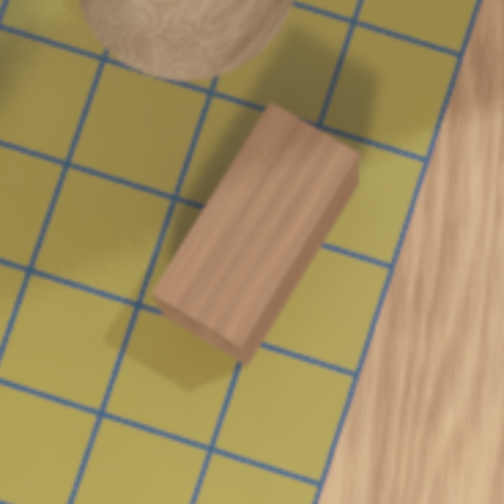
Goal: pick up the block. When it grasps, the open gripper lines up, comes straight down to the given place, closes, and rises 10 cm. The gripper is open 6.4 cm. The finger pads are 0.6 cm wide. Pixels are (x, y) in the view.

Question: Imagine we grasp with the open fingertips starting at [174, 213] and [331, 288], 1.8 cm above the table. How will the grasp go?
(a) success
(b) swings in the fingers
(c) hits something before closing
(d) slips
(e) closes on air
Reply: a
